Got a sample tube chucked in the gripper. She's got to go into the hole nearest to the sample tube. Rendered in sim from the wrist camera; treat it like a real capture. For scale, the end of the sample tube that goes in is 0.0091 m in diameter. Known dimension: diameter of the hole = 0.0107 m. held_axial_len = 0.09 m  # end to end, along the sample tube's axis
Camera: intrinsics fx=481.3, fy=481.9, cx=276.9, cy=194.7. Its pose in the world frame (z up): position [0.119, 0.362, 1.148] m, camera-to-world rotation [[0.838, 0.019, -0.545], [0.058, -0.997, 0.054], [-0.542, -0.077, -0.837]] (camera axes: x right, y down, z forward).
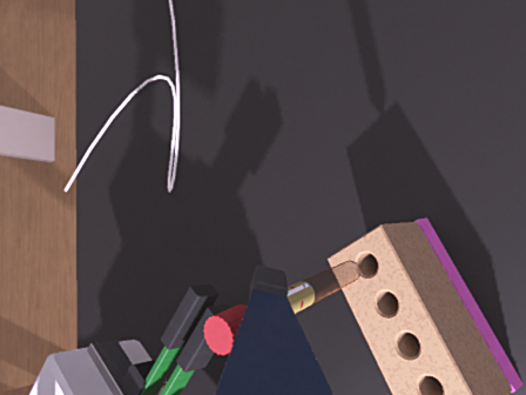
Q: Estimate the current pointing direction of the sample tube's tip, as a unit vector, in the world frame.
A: [0.06, 0.18, -0.98]
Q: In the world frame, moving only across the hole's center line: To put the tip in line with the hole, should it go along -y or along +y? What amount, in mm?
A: 0.4 mm -y
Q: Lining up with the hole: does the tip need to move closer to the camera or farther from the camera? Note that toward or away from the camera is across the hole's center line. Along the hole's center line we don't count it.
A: farther
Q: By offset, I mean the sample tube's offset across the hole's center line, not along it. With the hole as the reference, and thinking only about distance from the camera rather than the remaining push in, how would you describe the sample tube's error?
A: Closer to the camera than the target
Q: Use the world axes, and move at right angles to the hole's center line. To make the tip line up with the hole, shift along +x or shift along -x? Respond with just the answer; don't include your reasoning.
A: -x
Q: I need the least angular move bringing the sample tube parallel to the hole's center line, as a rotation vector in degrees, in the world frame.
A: [-6, -3, -1]
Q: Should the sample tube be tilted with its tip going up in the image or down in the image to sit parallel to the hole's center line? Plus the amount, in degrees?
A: 7.0° down
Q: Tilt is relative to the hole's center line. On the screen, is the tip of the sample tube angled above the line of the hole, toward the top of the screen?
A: Yes
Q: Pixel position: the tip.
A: [359, 266]
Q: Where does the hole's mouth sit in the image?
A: [366, 264]
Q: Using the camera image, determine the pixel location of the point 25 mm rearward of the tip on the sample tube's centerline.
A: [330, 280]
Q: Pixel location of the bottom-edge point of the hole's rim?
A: [369, 276]
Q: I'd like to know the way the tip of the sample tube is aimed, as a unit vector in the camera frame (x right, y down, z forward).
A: [0.59, -0.10, 0.80]
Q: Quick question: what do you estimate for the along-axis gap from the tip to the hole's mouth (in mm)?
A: 10.6
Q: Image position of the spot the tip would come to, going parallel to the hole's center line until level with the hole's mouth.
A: [371, 264]
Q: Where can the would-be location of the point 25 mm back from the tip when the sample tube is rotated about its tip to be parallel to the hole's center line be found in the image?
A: [328, 273]
